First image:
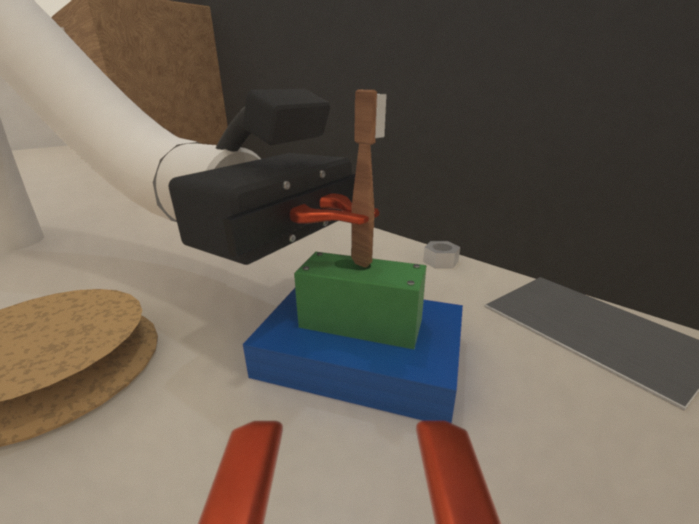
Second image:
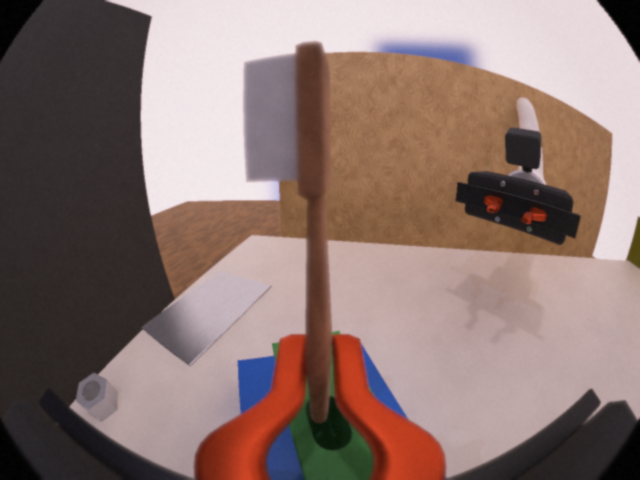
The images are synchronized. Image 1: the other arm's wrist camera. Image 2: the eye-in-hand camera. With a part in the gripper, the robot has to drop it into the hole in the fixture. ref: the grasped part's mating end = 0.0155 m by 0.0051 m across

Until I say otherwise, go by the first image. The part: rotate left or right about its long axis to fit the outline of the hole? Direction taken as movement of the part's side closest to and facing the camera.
Right
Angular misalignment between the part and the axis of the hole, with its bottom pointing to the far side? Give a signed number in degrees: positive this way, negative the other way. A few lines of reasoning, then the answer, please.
If it were straight, the part would be seen about 64° from end-on
It's seen about 64° from end-on
Its top leans 64 - 64 = 0°
Answer: 0
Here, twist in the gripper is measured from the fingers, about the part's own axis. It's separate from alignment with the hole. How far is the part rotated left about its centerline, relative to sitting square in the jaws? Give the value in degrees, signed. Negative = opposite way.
8
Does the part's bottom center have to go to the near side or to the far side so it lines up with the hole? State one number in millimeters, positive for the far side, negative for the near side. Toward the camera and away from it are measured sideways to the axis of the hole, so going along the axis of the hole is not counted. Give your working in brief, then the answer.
The first image: bottom at (361, 264), hole at (352, 264)
The second image: bottom at (321, 408), hole at (327, 421)
Let g be the gap along the axis, d the offset away from the first image's camera, and s the offset to the right in the first image
s ≈ 5.5 mm
In the first image it looks 0.0 mm out along the axis: 0.9 g + 0.44 d - 0.01 s = 0.0
In the second image it looks -2.6 mm across the axis (right is positive): -0.8 d - 0.6 s = -2.6
Solving: g = 0.5 mm, d = -0.9 mm
Answer: 0.9
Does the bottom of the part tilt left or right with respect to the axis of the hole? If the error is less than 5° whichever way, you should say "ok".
ok
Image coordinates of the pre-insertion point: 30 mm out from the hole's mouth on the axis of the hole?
(352, 218)
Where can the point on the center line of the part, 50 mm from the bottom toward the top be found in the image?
(363, 184)
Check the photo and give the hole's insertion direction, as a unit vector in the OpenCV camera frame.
[0.01, 0.90, 0.43]
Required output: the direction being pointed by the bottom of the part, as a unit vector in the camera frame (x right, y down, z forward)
[-0.01, 0.90, 0.44]
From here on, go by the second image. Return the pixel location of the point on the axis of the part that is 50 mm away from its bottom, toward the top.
(318, 299)
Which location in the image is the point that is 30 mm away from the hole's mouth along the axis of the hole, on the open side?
(330, 377)
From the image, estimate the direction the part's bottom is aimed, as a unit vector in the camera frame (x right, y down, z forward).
[0.01, 0.93, 0.36]
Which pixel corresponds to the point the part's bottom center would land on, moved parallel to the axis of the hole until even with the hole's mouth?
(321, 409)
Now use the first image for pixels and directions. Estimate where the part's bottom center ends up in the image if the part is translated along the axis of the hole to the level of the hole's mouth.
(361, 265)
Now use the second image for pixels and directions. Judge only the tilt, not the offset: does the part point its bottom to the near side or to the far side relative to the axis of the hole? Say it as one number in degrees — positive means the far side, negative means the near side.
-1
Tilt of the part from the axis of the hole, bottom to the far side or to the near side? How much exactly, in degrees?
Near side, 1°
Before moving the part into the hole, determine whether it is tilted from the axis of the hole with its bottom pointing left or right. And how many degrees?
Right, 1°
